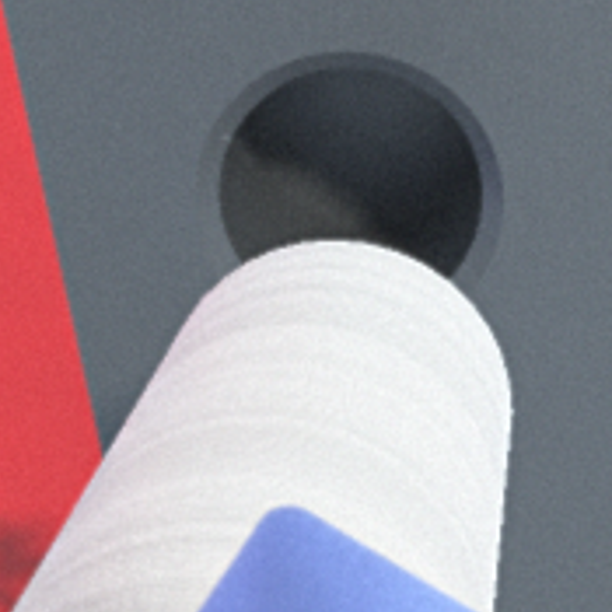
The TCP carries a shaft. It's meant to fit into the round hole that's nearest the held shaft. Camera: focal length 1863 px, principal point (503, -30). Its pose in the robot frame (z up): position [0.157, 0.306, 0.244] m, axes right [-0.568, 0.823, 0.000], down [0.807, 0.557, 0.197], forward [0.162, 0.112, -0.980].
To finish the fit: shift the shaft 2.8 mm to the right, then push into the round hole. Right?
No. That move goes the wrong way. Tilt the shaft's back end 3° to the right, pivoting on its leading end. Shift the shaft 2.8 mm to the left. Then push it straight in.
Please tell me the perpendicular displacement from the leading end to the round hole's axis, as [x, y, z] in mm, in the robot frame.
[1.2, -2.6, 0.0]
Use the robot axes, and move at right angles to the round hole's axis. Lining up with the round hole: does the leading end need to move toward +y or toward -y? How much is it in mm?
-y, 2.6 mm
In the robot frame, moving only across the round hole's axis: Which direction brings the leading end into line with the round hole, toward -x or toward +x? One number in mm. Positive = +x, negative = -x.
+1.2
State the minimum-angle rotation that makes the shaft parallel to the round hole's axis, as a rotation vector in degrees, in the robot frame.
[-3, 0, 0]
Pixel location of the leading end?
(337, 408)
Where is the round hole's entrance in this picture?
(349, 202)
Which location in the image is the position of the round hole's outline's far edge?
(321, 324)
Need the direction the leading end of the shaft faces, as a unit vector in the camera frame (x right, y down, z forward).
[0.04, -0.17, 0.99]
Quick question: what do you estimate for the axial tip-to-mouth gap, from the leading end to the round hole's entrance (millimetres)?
44.4 mm
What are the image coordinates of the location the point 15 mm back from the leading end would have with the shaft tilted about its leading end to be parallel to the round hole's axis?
(316, 510)
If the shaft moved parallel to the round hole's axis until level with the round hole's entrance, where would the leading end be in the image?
(378, 206)
